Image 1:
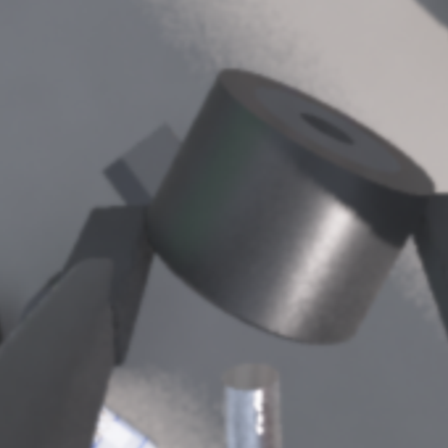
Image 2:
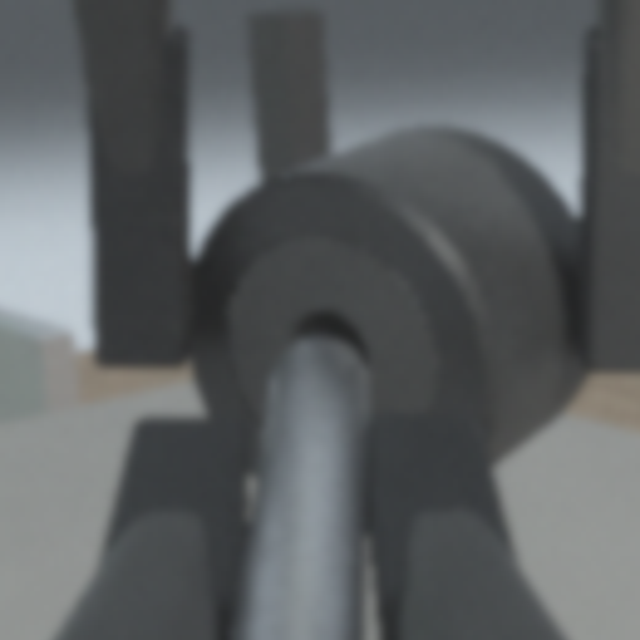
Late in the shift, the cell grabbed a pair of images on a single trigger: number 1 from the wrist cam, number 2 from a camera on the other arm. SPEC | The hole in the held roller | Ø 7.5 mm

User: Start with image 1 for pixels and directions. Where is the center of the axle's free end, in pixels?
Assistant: [250, 376]

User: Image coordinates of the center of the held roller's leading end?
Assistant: [249, 273]

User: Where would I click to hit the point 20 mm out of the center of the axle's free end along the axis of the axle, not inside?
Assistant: [243, 219]

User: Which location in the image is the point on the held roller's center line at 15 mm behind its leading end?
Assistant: [305, 169]

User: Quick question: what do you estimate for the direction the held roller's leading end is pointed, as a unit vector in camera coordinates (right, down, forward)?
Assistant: [-0.46, 0.88, 0.11]

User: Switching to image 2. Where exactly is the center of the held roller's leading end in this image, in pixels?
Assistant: [328, 354]

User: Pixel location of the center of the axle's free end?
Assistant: [320, 383]

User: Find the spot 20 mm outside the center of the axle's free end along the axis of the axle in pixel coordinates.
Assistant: [326, 306]

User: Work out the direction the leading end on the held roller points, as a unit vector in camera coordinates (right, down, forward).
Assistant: [-0.53, 0.14, -0.83]

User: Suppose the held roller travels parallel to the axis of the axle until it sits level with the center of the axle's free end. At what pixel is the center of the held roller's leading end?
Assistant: [324, 406]

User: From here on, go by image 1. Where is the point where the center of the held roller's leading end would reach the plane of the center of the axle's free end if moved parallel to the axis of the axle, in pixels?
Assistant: [253, 370]

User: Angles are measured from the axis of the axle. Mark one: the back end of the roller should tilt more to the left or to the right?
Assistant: left

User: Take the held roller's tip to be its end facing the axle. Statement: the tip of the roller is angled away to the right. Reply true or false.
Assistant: false

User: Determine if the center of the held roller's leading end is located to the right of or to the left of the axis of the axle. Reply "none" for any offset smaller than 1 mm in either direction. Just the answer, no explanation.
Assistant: none

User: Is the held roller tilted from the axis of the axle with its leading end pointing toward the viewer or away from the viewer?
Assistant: away

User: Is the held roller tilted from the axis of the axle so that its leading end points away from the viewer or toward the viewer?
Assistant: away

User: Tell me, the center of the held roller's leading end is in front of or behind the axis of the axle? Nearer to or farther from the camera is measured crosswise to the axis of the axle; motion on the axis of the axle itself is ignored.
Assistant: behind

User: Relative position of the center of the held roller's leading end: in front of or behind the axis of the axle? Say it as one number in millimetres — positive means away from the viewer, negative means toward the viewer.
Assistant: 2

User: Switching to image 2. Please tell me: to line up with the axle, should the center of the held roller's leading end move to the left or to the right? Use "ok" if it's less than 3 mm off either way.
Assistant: ok
